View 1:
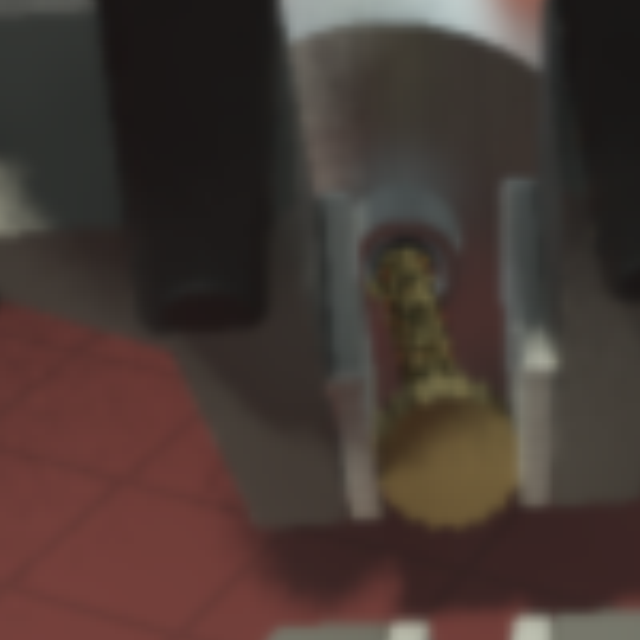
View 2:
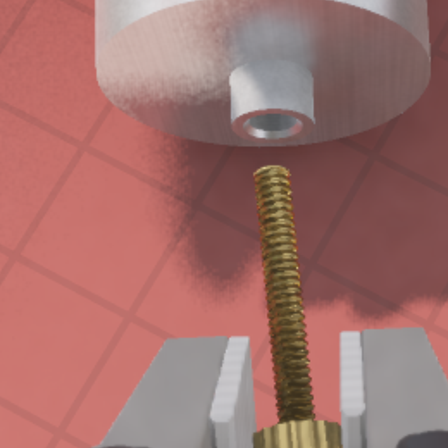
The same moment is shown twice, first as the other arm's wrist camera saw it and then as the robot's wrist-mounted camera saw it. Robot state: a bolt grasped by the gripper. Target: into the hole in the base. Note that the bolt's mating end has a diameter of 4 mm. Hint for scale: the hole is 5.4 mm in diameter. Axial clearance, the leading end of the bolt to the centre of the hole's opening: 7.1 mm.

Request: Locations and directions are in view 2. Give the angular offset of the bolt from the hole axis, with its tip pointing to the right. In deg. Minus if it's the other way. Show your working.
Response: Tip at (271,173)
20 mm back along its center line: (289,347)
If it were straight, that would be at (277,354)
The difference has a component of 11.8 px to the right
At about 9.74 px/mm, that's 11.8 / 9.74 = 1.2 mm
Its rear end leans asin(1.2 / 20) = 3° that way, so its tip points to the left
Answer: -3
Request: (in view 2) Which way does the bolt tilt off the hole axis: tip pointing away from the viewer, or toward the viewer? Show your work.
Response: If it were straight, the bolt would be seen about 68° from end-on
It's seen about 62° from end-on
Its rear end leans 68 - 62 = 6° toward the viewer, so its tip points away from the viewer
Answer: Away
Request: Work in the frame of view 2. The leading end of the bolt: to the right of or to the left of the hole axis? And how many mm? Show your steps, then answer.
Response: Tip at (271,173), hole at (273,126)
Gap along the axis ≈ 7.1 mm
Pushed straight in, it lands at (269,111)
Its miss has a component of 2.9 px to the left
Scale that way ≈ 9.12 px/mm
Offset = 2.9 / 9.12 = 0.3 mm
Answer: Left, 0.3 mm
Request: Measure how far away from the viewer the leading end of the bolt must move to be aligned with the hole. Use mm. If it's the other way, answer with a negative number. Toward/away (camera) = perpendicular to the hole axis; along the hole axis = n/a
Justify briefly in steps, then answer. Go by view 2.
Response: View 2: tip at (271,173), hole at (273,126)
View 1: tip at (403,271), hole at (405,271)
Let g be the gap along the axis, d the offset away from view 2's camera, and s the offset to the right in view 2
s ≈ -0.3 mm
In view 2 it looks 4.9 mm out along the axis: 0.91 g + 0.41 d = 4.9
In view 1 it looks 0.0 mm out along the axis: 0.47 g + 0.88 d + 0.04 s = 0.0
Solving: g = 7.1 mm, d = -3.8 mm
Answer: 3.8
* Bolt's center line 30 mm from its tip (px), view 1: (446,446)
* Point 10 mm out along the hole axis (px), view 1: (409,334)
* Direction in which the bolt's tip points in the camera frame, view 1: [-0.18, -0.54, 0.82]
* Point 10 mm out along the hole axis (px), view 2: (275,211)
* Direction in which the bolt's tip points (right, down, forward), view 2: [-0.12, -0.94, 0.31]
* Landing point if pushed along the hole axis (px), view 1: (400,228)
